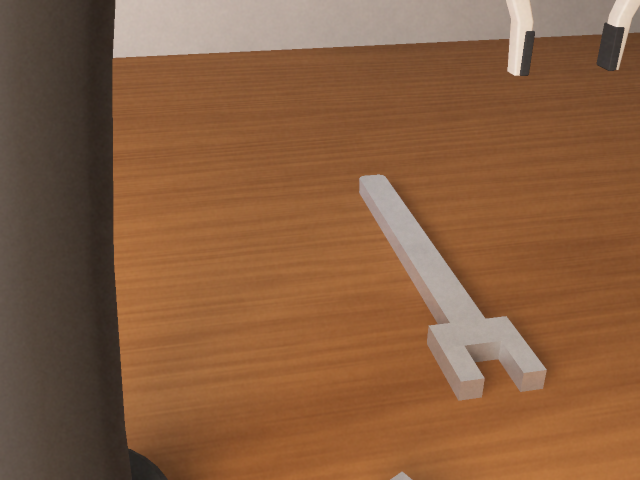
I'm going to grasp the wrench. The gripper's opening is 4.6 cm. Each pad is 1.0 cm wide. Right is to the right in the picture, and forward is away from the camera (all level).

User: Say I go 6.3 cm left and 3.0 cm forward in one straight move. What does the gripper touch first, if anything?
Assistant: Nothing
